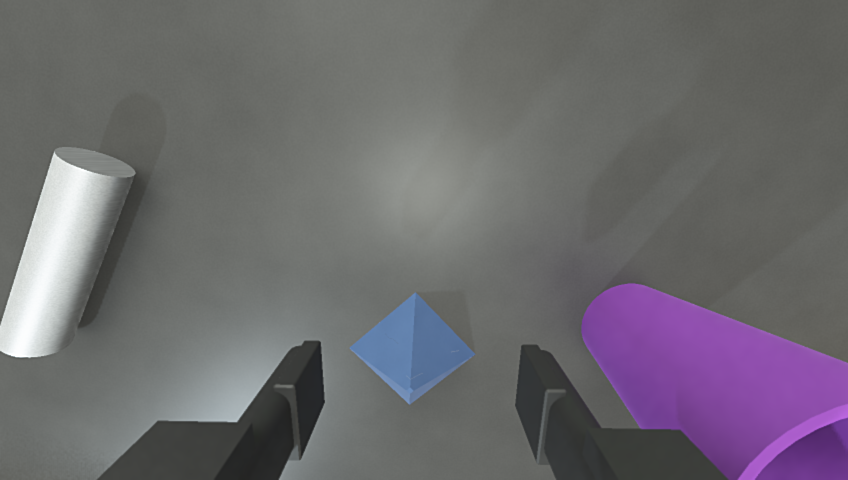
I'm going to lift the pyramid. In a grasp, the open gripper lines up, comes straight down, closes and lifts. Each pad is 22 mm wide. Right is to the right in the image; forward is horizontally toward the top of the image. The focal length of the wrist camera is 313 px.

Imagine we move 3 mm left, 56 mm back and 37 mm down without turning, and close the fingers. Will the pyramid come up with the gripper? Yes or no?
No

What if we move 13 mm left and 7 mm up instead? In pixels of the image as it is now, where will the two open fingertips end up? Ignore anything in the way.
(276, 386) and (484, 390)

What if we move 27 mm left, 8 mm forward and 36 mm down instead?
(288, 305) and (437, 308)
